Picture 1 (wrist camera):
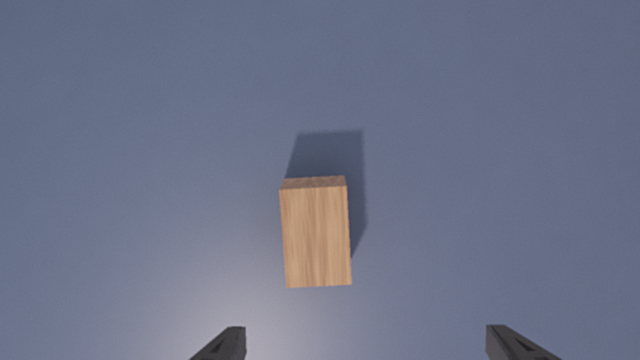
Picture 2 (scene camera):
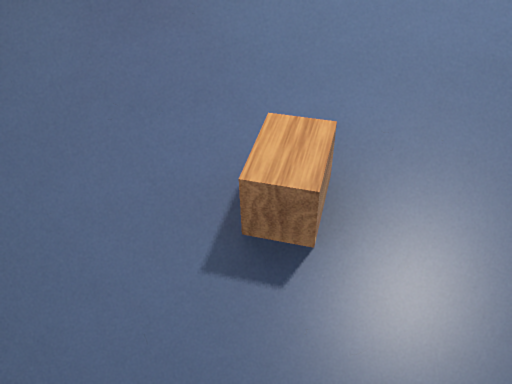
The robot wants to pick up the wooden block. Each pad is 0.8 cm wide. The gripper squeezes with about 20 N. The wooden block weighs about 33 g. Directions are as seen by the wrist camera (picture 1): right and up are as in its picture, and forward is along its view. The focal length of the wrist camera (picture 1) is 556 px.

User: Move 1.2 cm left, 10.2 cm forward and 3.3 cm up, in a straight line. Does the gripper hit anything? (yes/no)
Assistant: no
